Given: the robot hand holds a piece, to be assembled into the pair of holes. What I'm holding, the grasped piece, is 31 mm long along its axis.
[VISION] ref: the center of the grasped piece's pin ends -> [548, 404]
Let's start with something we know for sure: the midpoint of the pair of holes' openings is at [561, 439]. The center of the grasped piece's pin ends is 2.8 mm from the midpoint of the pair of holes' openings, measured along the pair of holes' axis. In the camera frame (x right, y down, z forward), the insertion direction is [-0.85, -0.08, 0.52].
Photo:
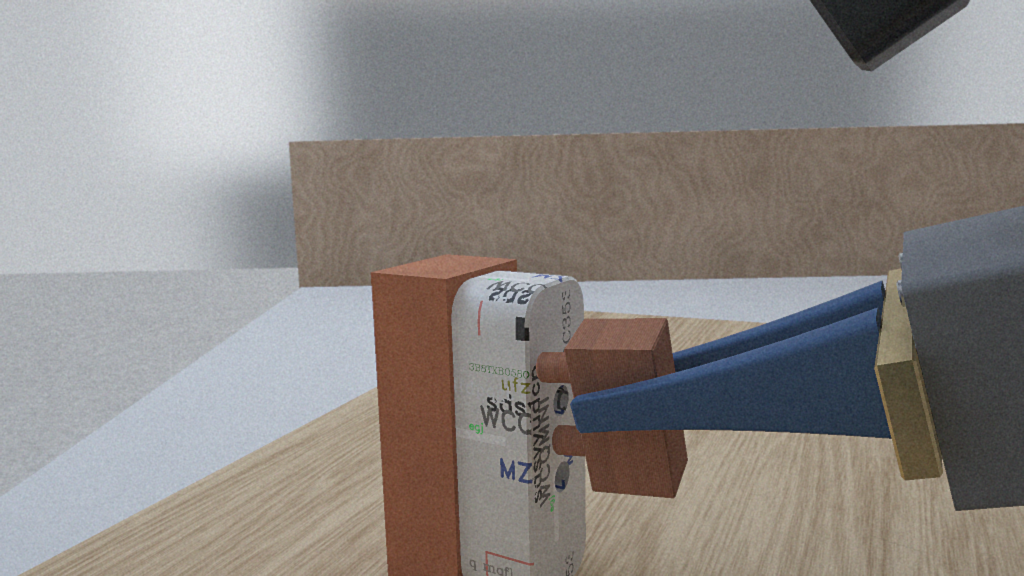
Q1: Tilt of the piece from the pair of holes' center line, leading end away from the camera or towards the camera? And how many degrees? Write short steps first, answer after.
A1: If it were straight, the piece would be seen about 62° from end-on
It's seen about 68° from end-on
Its rear end leans 68 - 62 = 6° away from the camera, so its leading end points towards the camera
=> 6 degrees towards
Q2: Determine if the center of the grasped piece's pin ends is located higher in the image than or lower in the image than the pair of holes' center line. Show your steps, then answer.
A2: Leading end at [548, 404], pair of holes at [561, 439]
Gap along the axis ≈ 2.8 mm
Pushed straight in, it lands at [539, 402]
Its miss has a component of 32.0 px up in the image
Scale that way ≈ 3.97 px/mm
Offset = 32.0 / 3.97 = 8.1 mm
=> Higher
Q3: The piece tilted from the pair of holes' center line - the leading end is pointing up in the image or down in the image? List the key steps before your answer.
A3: Leading end at [548, 404]
10 mm back along its center line: [587, 405]
If it were straight, that would be at [585, 410]
The difference has a component of 5.0 px up in the image
At about 4.19 px/mm, that's 5.0 / 4.19 = 1.2 mm
Its rear end leans asin(1.2 / 10) = 7° that way, so its leading end points down in the image
=> Down
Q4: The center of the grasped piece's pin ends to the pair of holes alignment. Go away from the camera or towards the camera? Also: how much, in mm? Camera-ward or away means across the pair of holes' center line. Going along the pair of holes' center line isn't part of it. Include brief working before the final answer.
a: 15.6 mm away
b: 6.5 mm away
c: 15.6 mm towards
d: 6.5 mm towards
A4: Leading end at [548, 404], pair of holes at [561, 439]
Gap along the axis ≈ 2.8 mm
Pushed straight in, it lands at [539, 402]
Its miss has a component of 28.3 px towards the camera
Scale that way ≈ 1.81 px/mm
Offset = 28.3 / 1.81 = 15.6 mm
=> a
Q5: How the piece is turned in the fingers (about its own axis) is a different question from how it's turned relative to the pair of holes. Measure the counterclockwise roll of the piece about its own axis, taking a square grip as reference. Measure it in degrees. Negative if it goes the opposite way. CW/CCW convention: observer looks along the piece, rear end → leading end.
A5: 15
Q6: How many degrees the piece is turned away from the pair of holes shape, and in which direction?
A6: 15° counterclockwise
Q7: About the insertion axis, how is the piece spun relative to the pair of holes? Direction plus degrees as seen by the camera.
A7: CCW 15°
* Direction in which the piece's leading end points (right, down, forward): [-0.91, 0.02, 0.42]
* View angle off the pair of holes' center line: 64 degrees
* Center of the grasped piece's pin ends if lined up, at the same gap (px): [571, 440]
